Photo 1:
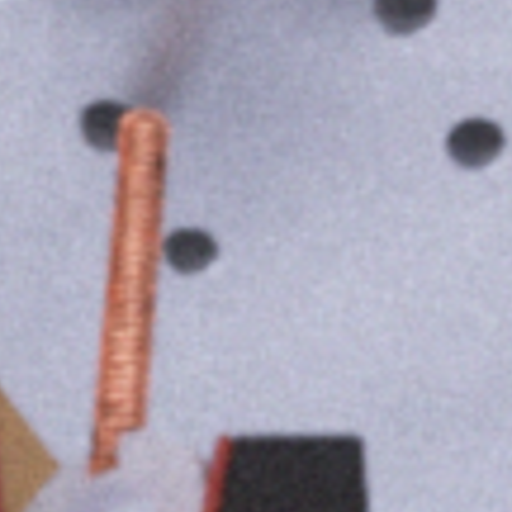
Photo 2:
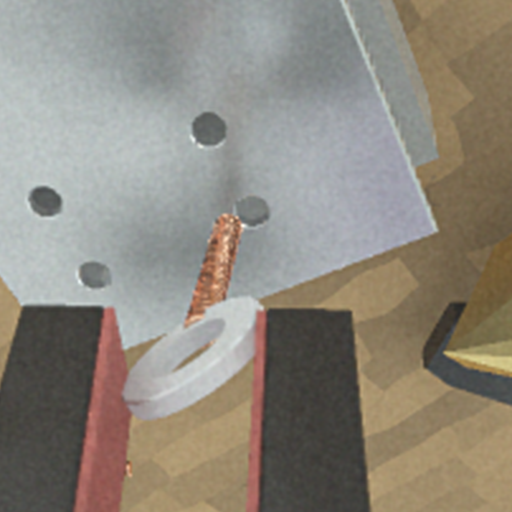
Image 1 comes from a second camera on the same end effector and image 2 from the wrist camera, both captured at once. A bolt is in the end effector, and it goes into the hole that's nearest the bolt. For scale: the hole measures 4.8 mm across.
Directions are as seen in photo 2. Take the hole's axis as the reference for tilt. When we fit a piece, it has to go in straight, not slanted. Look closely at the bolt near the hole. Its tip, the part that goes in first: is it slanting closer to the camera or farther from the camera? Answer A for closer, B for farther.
B

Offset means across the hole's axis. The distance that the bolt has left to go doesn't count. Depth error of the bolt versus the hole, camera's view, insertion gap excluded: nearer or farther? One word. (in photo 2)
farther

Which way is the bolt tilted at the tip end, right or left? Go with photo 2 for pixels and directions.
Right

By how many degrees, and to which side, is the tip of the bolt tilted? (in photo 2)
3° to the right

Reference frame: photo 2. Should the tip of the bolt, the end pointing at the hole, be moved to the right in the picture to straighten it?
No

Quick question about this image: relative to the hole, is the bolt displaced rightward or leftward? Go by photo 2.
It's displaced leftward.
